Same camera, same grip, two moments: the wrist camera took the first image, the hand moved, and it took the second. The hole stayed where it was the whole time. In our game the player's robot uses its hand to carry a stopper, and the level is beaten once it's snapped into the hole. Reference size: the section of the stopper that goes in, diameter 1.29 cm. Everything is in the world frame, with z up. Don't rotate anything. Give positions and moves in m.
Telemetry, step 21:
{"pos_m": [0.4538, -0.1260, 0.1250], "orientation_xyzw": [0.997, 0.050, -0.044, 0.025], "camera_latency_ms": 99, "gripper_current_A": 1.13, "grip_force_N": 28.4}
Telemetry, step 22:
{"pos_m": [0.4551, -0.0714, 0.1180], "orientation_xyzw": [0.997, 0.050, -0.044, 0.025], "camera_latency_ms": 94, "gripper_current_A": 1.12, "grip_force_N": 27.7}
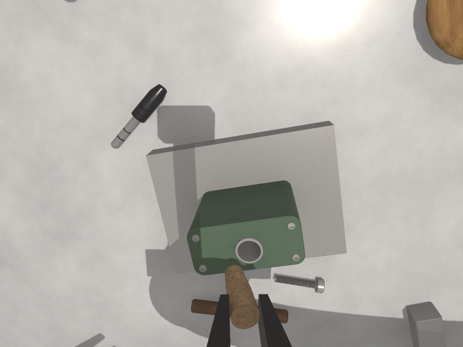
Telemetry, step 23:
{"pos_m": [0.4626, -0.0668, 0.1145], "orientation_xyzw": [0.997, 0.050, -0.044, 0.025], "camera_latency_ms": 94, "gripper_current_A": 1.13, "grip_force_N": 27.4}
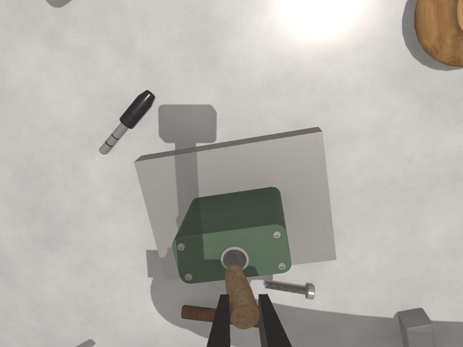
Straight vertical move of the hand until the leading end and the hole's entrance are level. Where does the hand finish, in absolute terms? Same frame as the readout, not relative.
[0.4626, -0.0668, 0.1087]
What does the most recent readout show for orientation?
[0.997, 0.050, -0.044, 0.025]
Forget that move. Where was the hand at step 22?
[0.4551, -0.0714, 0.1180]
